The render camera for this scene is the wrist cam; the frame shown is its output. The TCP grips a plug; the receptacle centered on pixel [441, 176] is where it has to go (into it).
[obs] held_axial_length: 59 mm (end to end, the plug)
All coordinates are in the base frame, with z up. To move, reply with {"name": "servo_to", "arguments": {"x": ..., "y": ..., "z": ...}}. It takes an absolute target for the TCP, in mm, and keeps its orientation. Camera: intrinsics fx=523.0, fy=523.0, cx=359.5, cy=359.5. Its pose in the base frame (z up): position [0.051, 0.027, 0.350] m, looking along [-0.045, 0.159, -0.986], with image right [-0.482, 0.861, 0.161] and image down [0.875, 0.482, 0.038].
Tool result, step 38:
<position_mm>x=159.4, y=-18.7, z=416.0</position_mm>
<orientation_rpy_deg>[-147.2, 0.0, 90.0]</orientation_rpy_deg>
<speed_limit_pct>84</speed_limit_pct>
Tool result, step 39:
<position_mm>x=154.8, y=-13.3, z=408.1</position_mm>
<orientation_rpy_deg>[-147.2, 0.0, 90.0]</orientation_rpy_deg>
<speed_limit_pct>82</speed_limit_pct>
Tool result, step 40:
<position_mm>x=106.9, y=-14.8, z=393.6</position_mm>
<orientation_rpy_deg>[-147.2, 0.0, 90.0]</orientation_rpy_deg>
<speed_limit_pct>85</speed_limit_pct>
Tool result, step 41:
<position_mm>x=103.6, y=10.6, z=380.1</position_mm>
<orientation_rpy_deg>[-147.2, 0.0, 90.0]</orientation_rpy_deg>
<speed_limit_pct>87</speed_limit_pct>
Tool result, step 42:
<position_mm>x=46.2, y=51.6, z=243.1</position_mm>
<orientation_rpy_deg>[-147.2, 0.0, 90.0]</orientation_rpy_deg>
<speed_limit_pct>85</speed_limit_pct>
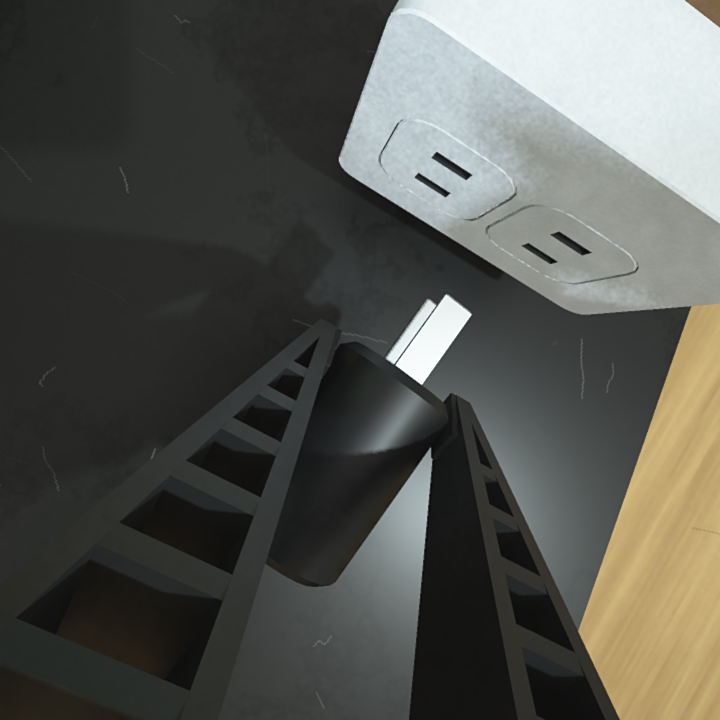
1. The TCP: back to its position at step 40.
{"name": "servo_to", "arguments": {"x": 106.9, "y": -14.8, "z": 393.6}}
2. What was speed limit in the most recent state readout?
85%
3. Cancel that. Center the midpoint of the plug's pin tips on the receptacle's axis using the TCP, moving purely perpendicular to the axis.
{"name": "servo_to", "arguments": {"x": 46.2, "y": 38.0, "z": 240.3}}
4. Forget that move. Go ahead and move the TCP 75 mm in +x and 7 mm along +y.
{"name": "servo_to", "arguments": {"x": 121.2, "y": 58.6, "z": 243.1}}
